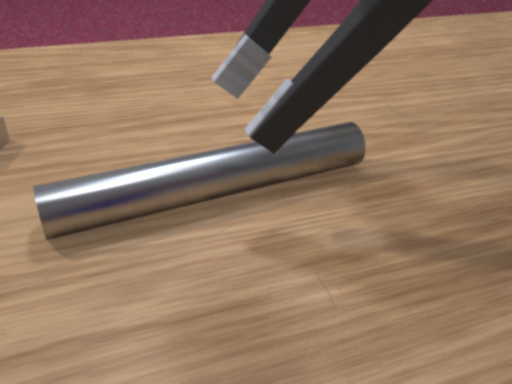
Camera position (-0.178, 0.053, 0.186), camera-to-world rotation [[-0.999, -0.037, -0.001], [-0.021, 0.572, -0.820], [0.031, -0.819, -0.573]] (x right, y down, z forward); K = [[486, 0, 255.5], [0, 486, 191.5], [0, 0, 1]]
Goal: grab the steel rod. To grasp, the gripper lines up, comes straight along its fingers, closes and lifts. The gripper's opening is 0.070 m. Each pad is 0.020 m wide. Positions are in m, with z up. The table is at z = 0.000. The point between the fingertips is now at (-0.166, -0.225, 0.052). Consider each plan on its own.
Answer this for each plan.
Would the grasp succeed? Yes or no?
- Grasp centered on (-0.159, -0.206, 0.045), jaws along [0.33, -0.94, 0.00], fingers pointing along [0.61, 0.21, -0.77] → No
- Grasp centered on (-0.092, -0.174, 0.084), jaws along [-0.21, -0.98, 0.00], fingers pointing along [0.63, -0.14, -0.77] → No
